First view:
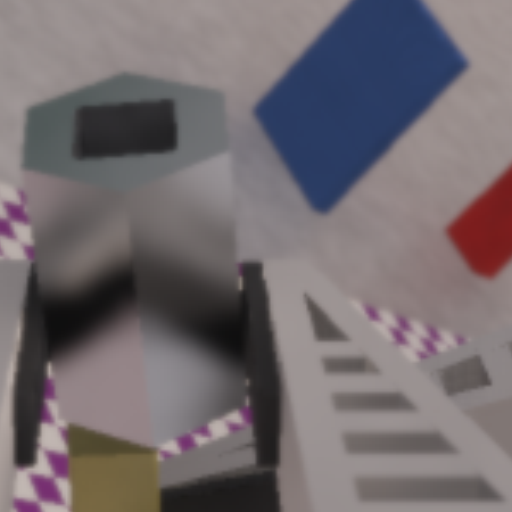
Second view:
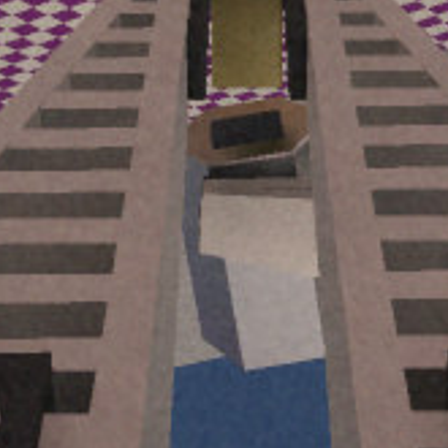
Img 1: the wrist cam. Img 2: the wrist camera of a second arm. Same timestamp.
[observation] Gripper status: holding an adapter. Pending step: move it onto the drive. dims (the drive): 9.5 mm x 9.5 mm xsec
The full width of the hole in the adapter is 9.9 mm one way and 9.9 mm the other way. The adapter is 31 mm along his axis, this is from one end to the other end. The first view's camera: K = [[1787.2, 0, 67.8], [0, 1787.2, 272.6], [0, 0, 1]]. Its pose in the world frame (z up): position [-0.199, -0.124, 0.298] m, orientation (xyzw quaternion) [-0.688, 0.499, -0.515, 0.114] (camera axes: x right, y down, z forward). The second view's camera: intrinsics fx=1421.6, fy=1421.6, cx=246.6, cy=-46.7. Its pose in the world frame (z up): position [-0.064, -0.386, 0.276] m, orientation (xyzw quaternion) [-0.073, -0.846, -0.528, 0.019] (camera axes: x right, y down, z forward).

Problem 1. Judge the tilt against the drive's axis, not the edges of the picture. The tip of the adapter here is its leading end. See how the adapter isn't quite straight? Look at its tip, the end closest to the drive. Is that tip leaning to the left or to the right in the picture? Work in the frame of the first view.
Right
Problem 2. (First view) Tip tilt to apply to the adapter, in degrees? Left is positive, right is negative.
+4°
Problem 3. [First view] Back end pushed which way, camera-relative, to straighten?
Away from the camera.
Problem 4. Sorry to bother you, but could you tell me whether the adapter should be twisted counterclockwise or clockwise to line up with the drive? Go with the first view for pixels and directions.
Counterclockwise
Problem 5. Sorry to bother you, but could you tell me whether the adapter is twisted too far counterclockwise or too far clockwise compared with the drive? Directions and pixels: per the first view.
Clockwise
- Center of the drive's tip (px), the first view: (111, 430)
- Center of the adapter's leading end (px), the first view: (152, 380)
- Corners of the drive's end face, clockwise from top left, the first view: (66, 409), (154, 405), (158, 452), (67, 457)
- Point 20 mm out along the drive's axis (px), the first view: (103, 262)
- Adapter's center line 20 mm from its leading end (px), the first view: (135, 222)
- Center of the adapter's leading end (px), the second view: (246, 129)
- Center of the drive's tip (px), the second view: (247, 77)
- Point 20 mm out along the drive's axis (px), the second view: (248, 212)
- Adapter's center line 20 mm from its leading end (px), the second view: (268, 259)
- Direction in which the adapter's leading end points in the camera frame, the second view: [-0.15, -0.95, -0.29]
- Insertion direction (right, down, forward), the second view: [-0.01, -0.97, -0.23]
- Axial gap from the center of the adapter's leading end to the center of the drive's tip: 5.8 mm
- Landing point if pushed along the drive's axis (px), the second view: (246, 88)
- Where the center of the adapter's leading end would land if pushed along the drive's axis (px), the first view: (154, 428)
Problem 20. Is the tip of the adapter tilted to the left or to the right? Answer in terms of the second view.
The tip is tilted to the left.
